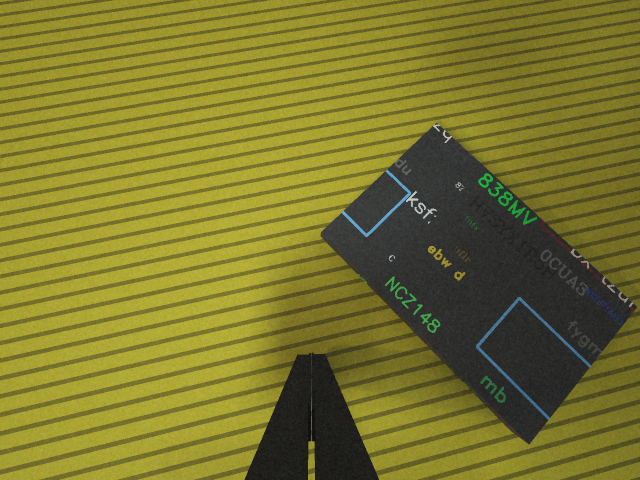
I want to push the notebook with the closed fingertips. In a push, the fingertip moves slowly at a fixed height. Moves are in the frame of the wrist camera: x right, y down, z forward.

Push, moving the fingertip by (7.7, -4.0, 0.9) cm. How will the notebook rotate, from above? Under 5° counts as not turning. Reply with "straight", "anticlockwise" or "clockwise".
straight
